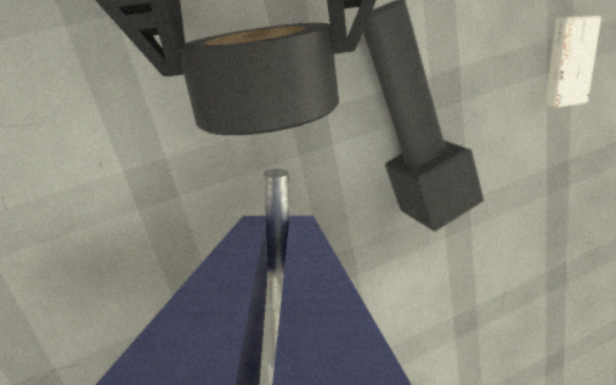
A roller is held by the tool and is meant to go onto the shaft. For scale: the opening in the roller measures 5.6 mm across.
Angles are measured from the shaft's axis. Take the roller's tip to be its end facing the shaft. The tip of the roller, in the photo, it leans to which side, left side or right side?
right
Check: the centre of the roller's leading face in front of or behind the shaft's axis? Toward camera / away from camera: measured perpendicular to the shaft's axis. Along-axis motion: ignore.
behind
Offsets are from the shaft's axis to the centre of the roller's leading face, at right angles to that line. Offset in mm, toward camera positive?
-1 mm
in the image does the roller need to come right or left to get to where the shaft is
right
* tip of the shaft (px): [275, 173]
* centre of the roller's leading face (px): [268, 114]
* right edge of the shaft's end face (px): [288, 172]
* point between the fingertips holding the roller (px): [259, 63]
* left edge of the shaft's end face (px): [263, 173]
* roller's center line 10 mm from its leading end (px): [259, 64]
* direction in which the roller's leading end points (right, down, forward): [0.13, 0.89, 0.44]
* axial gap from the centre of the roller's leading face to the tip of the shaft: 13 mm
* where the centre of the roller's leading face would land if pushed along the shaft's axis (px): [271, 171]
